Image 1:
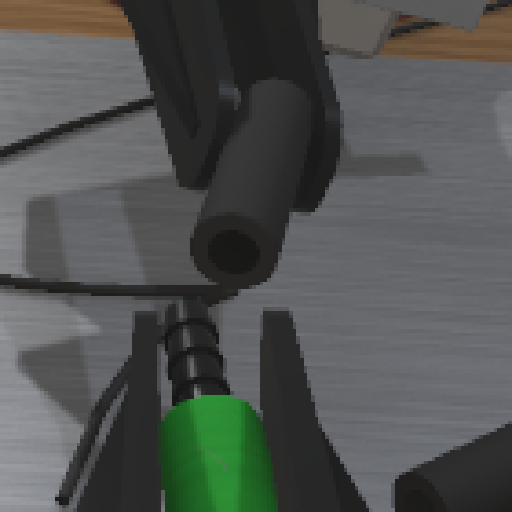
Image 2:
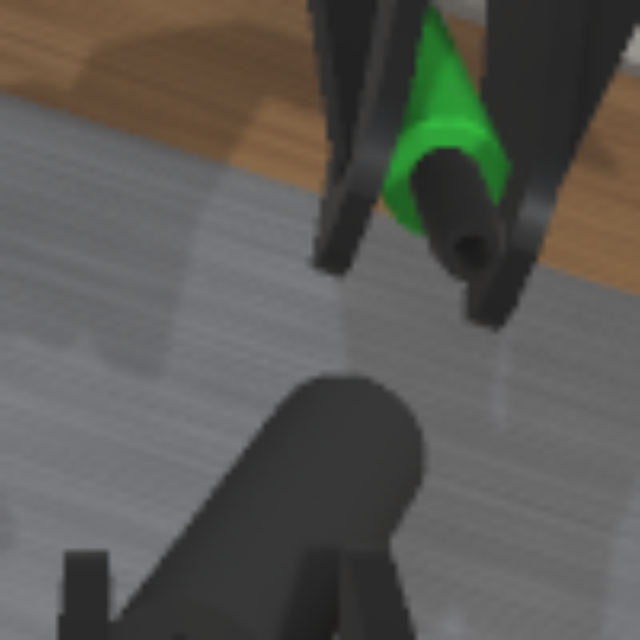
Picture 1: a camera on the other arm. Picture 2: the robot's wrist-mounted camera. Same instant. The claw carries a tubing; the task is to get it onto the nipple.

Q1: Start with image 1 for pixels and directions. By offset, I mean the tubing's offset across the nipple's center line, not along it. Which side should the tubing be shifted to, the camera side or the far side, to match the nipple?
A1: The camera side, 11.6 mm.
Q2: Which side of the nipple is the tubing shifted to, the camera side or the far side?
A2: The far side, 11.6 mm.
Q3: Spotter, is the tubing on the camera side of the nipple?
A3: No
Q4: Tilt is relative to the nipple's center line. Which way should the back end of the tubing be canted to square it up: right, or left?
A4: It should be canted left.
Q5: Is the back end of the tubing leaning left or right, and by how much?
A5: Right, 17°
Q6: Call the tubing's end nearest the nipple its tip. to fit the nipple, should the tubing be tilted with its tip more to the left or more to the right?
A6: right
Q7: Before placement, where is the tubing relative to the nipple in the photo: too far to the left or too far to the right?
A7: It's too far to the right.
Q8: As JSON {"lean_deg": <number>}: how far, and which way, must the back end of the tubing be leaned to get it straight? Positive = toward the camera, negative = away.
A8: {"lean_deg": 8}
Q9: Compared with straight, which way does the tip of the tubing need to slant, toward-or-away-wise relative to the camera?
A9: Away from the camera
